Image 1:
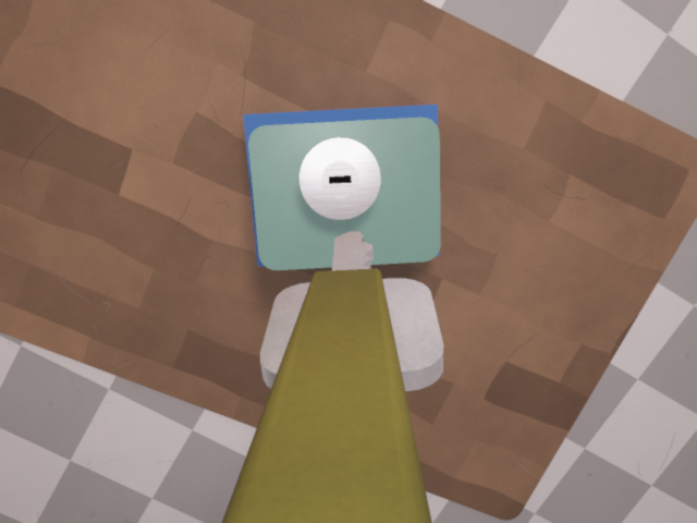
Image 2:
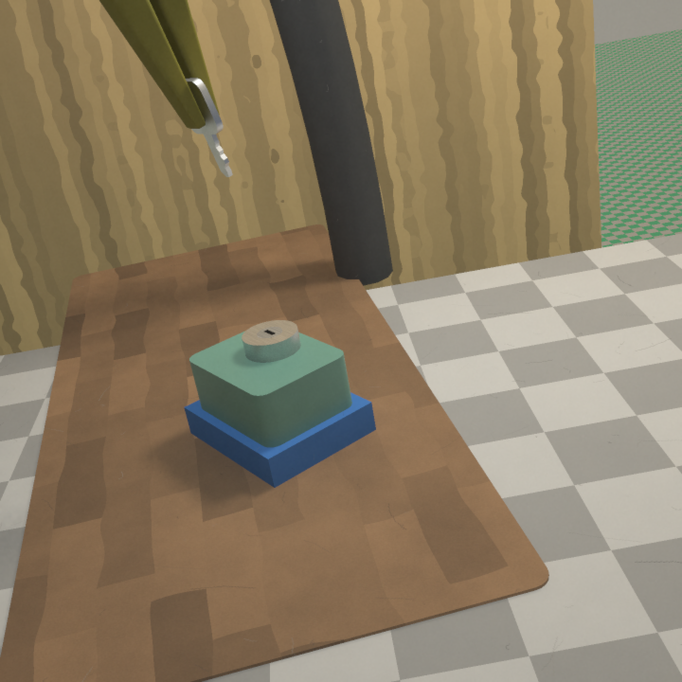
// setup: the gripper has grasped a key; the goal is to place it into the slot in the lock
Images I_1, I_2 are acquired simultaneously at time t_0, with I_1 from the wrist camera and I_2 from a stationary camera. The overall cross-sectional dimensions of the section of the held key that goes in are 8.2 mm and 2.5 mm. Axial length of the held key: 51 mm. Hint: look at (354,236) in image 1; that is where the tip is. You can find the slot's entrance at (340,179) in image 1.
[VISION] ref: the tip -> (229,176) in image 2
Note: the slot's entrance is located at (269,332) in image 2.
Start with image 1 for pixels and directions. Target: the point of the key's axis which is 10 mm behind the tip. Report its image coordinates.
(353,256)

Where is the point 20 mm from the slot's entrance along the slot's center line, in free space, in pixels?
(341,185)

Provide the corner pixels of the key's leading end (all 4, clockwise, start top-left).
(348,231), (359,231), (360,241), (349,241)

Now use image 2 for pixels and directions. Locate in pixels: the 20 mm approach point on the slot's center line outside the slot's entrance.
(262,299)

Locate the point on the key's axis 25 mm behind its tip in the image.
(208,130)

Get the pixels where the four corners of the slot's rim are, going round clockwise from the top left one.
(263,331), (267,329), (276,333), (271,335)

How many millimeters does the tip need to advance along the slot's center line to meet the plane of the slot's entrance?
89.6 mm

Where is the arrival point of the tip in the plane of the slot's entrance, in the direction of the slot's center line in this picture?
(263,335)

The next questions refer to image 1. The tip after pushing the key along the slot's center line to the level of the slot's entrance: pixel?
(343,191)

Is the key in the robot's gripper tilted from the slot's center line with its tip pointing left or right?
Right

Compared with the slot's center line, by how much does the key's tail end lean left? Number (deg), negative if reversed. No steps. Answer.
3

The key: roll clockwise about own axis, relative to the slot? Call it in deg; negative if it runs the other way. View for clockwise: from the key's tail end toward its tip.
-1

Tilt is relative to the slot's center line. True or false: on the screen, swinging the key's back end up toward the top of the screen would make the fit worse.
False

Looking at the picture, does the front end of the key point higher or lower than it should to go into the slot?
higher

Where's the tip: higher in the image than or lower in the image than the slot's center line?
Lower

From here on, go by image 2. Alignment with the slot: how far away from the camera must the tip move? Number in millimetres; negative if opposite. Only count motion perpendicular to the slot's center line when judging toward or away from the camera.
2.9

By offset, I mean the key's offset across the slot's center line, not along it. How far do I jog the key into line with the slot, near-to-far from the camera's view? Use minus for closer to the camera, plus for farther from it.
+2.9 mm

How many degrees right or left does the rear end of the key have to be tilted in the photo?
13° right.

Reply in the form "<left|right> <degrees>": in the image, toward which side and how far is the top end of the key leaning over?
left 13
